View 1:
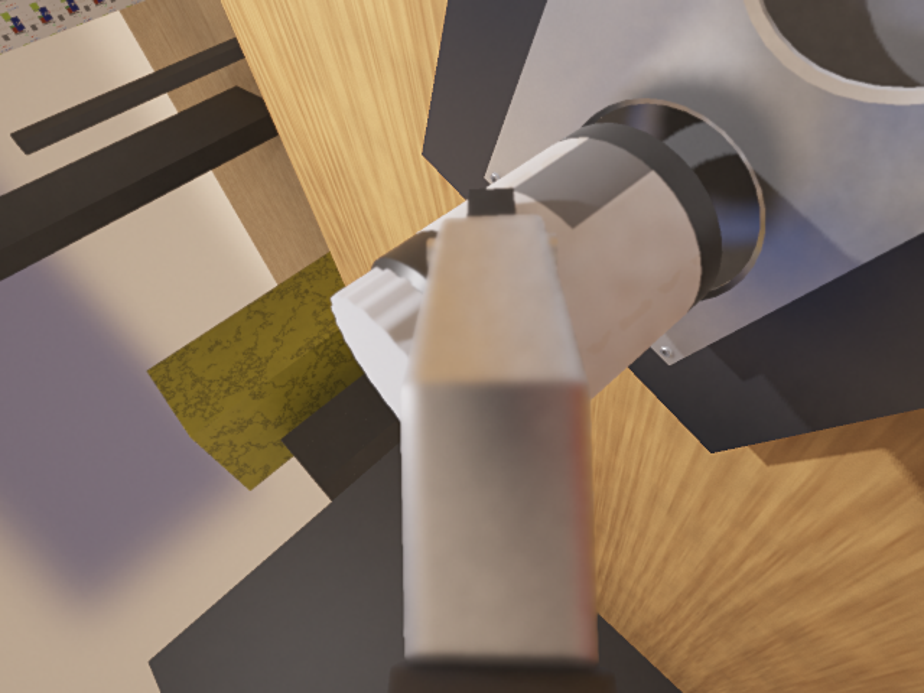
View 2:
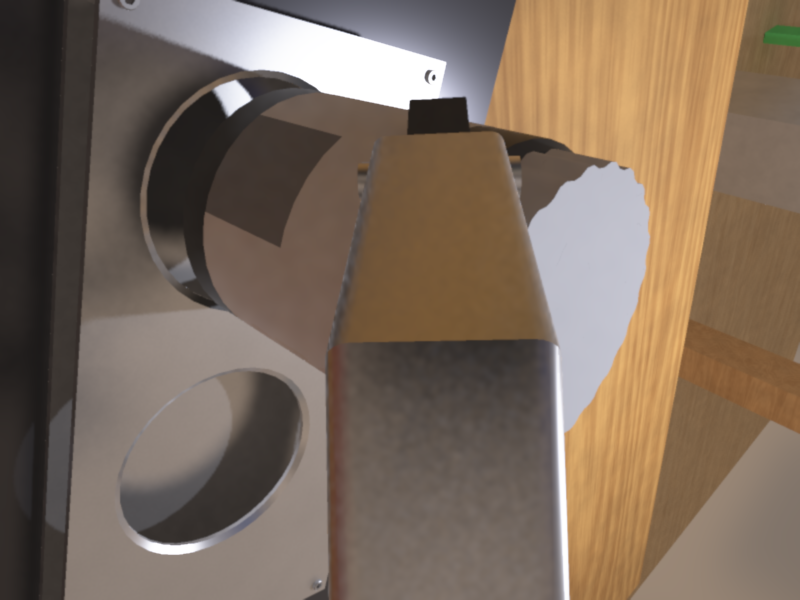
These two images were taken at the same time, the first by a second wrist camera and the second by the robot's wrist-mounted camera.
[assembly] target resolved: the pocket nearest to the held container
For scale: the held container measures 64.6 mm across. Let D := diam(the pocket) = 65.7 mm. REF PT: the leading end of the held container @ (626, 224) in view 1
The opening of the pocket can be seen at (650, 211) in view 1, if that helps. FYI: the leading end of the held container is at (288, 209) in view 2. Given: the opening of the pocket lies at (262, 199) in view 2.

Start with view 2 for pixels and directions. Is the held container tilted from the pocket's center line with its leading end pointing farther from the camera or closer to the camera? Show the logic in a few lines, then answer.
If it were straight, the held container would be seen about 38° from end-on
It's seen about 39° from end-on
Its back end leans 39 - 38 = 1° farther from the camera, so its leading end points closer to the camera
Final answer: closer
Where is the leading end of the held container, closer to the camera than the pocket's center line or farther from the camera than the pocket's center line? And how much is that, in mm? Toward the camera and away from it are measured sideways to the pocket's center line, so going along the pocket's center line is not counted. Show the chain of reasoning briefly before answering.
View 2: leading end at (288, 209), pocket at (262, 199)
View 1: leading end at (626, 224), pocket at (650, 211)
Let g be the gap along the axis, d the offset away from view 2's camera, and s the offset downward in view 2
s ≈ -0.6 mm
In view 2 it looks 7.5 mm out along the axis: 0.58 g + 0.82 d = 7.5
In view 1 it looks 7.4 mm out along the axis: 0.69 g - 0.19 d - 0.7 s = 7.4
Solving: g = 10.6 mm, d = 1.7 mm
Final answer: farther, 1.7 mm
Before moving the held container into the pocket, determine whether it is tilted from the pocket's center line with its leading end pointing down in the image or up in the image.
down
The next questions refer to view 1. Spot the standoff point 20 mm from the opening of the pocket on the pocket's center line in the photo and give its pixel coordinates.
(611, 244)
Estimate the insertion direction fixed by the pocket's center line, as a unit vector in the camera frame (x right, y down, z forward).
[0.72, -0.60, 0.35]
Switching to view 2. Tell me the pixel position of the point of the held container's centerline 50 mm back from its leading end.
(420, 264)
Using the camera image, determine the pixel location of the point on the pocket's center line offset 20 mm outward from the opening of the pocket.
(302, 219)
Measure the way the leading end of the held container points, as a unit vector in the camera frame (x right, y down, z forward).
[-0.70, -0.34, 0.62]
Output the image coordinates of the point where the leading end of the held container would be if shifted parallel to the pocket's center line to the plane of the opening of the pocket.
(267, 199)
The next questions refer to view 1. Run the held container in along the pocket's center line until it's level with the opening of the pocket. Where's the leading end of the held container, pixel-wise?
(646, 207)
